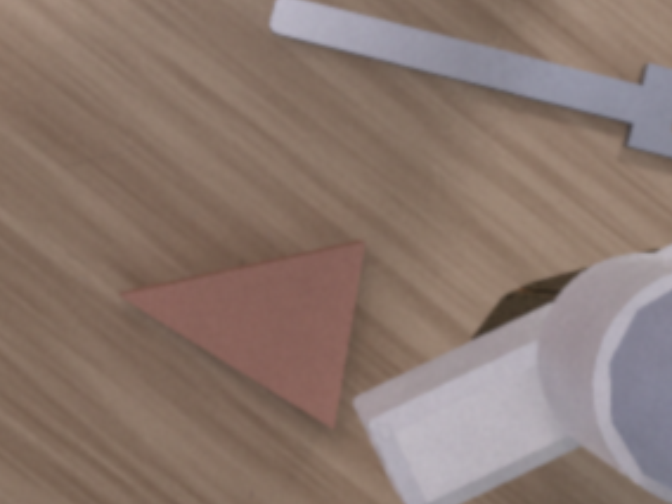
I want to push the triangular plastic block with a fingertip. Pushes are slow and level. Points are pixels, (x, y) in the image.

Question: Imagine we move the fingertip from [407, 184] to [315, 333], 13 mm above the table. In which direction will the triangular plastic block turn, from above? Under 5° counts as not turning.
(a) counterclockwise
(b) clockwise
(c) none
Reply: b
